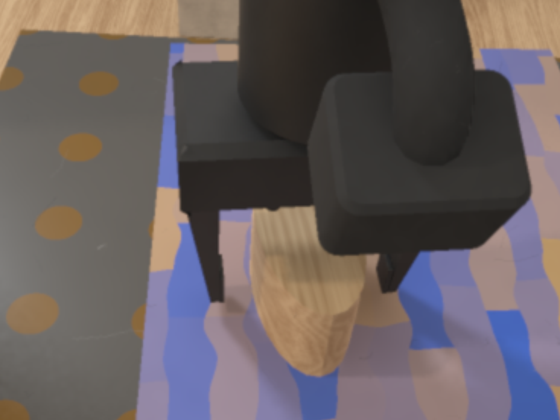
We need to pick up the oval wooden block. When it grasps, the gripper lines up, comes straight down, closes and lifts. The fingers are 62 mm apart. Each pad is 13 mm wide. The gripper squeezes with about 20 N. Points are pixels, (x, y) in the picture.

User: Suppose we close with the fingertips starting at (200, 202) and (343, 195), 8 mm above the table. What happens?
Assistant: It slips out as the fingers close.
